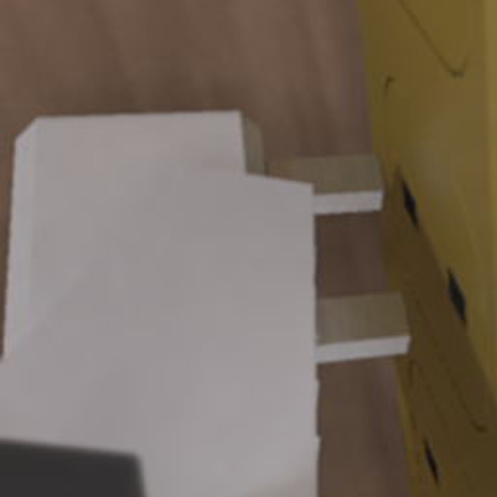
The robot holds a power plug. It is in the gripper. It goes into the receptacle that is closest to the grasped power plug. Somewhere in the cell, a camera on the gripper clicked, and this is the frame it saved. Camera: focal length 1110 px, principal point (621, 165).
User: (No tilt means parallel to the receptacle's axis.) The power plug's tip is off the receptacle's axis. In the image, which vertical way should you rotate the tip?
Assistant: Up
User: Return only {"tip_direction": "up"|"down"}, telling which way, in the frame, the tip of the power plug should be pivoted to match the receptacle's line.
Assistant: {"tip_direction": "up"}
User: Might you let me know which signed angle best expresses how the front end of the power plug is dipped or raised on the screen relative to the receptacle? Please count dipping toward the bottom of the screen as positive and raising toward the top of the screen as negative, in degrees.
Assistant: +8°
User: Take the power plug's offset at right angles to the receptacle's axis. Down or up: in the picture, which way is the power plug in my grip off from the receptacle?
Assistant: up
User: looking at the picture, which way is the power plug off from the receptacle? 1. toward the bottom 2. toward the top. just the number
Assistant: 2
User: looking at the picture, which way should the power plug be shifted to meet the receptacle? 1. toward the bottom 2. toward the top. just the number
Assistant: 1
